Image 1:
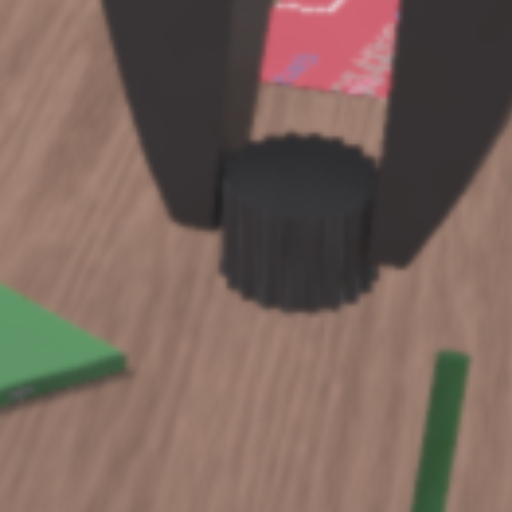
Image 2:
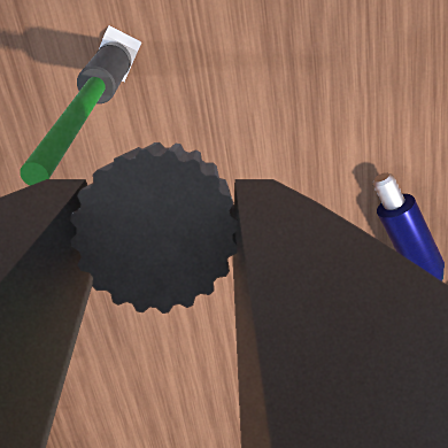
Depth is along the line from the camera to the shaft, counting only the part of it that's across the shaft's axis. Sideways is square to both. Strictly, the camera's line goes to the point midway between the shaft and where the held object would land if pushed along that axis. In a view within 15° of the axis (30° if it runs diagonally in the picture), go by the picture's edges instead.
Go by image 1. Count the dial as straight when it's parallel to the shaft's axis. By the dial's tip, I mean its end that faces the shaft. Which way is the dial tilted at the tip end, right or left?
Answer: Right
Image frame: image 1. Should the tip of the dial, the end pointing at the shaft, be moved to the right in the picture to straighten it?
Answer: No
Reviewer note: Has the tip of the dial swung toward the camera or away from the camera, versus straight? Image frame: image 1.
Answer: The tip has swung 21° away from the camera.
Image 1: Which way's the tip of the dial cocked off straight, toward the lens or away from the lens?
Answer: Away
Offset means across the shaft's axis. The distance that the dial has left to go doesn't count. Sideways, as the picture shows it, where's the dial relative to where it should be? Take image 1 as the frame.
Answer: Too far left
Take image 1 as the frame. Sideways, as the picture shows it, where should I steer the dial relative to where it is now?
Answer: Further right
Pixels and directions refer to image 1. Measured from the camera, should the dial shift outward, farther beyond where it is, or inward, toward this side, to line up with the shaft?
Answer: Inward
